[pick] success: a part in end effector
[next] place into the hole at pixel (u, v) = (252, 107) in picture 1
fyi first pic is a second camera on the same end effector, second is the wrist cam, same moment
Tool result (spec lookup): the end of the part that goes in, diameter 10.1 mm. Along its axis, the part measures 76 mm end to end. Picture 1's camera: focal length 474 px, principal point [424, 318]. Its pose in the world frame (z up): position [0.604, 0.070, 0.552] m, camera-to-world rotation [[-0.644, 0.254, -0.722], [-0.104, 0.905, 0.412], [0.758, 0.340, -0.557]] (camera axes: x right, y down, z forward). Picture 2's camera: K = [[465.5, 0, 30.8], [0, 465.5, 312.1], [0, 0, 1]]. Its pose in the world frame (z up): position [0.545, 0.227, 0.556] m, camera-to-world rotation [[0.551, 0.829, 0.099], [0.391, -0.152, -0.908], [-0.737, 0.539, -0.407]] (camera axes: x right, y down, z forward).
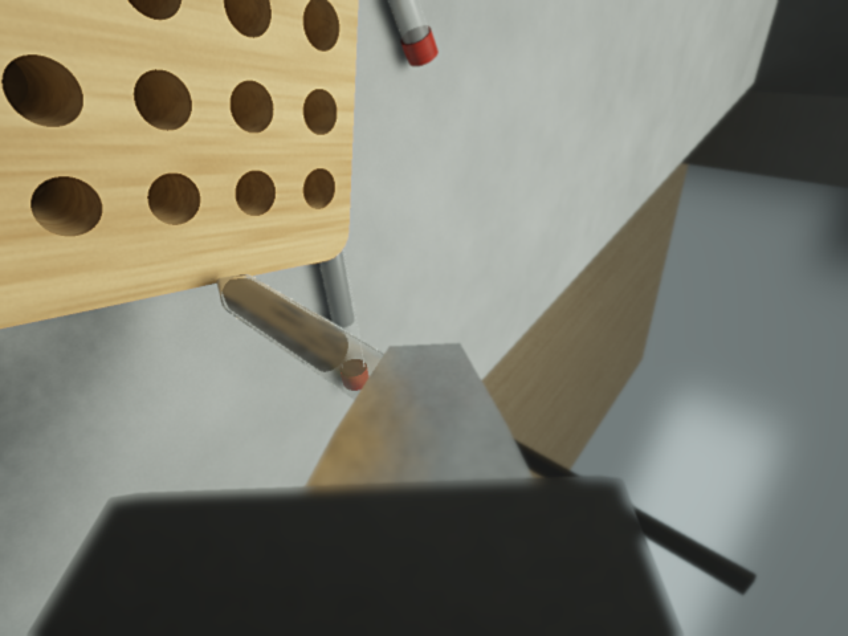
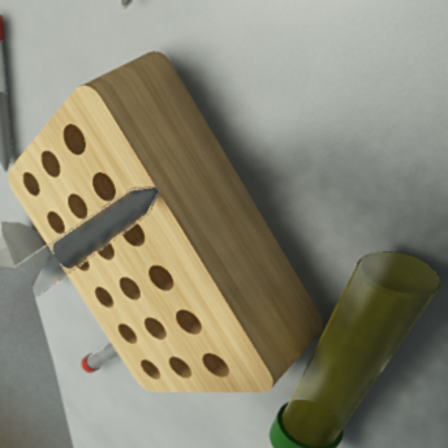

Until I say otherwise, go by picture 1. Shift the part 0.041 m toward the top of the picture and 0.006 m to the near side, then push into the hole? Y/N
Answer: Yes. It's already straight, so go ahead.
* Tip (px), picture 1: [221, 282]
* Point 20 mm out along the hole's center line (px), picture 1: [307, 116]
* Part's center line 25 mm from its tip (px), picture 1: [280, 319]
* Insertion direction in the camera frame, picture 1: [-0.76, -0.34, 0.56]
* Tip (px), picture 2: [156, 189]
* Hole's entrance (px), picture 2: [77, 206]
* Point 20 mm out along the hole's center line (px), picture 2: [40, 230]
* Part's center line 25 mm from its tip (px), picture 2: [104, 226]
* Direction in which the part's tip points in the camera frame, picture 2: [0.72, -0.54, 0.43]
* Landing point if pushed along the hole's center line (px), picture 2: [156, 189]
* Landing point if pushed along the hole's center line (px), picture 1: [220, 281]
